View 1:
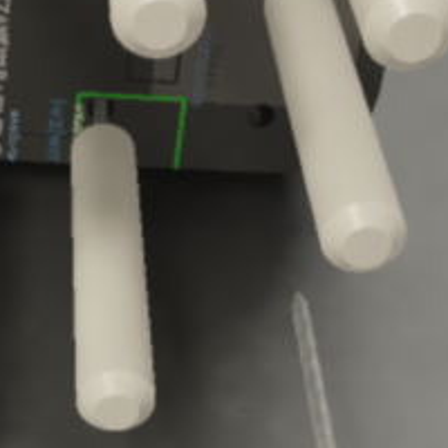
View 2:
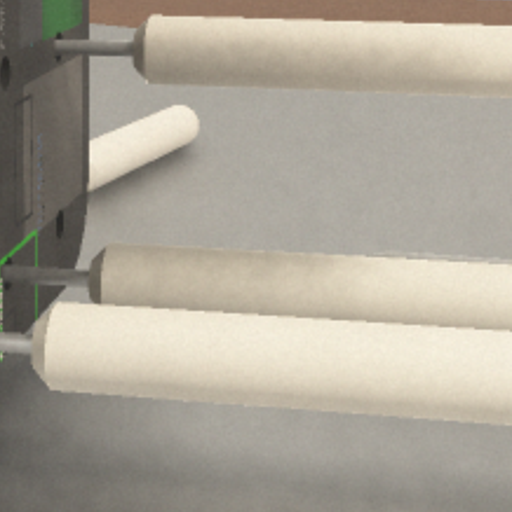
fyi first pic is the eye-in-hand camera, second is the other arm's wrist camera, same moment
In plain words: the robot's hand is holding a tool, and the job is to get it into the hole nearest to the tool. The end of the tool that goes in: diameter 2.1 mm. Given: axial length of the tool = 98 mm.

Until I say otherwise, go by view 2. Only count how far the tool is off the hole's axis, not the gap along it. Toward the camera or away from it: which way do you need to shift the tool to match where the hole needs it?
Toward

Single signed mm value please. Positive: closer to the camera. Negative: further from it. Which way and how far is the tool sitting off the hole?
-1

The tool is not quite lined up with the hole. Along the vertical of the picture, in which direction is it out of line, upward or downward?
Downward

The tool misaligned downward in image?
Yes

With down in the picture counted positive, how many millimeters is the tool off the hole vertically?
2 mm
